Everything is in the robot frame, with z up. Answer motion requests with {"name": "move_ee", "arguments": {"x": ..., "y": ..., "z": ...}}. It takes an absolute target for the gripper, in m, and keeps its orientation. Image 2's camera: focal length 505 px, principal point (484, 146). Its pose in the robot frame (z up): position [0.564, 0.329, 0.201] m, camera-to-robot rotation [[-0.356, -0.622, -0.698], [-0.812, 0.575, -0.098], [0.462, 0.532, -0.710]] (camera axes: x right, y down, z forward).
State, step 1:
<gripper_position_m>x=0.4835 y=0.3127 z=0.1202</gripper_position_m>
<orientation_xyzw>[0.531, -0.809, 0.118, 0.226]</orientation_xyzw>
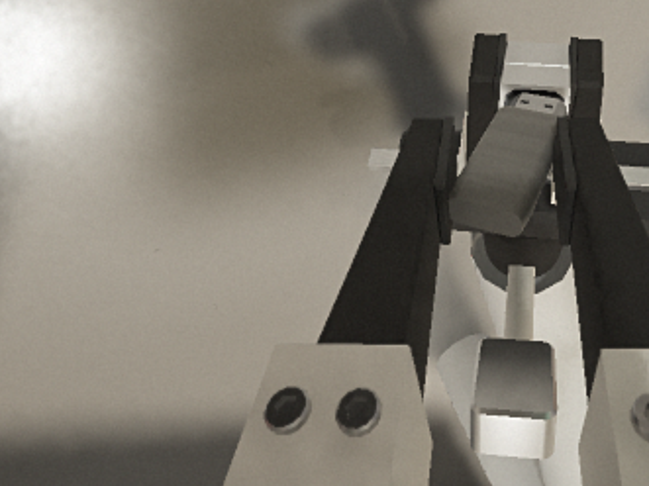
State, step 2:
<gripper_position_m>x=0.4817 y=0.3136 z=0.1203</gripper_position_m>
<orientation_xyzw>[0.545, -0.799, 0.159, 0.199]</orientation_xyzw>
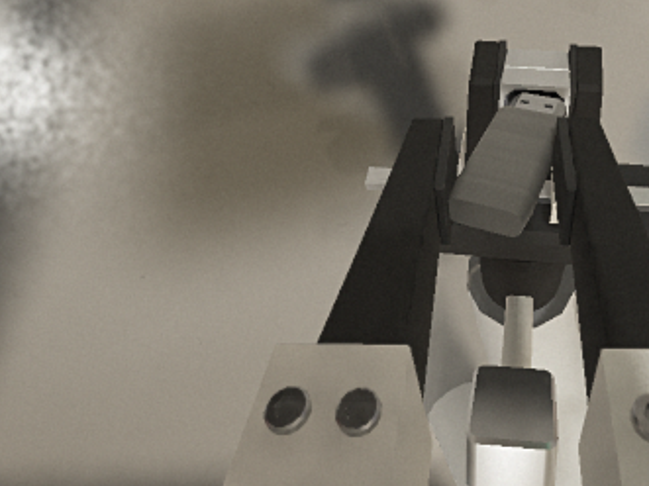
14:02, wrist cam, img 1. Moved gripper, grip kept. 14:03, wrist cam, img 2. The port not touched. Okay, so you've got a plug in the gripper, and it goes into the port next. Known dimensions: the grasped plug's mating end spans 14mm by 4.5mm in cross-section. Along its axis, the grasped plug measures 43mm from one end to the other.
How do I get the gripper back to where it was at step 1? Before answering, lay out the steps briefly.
Now at x=0.4817 y=0.3136 z=0.1203
Move by x=0.0018 y=-0.0009 z=-0.0001
x: 0.4817 + 0.0018 = 0.4835
y: 0.3136 - 0.0009 = 0.3127
z: 0.1203 - 0.0001 = 0.1202
=> {"name": "move_ee", "arguments": {"x": 0.4835, "y": 0.3127, "z": 0.1202}}
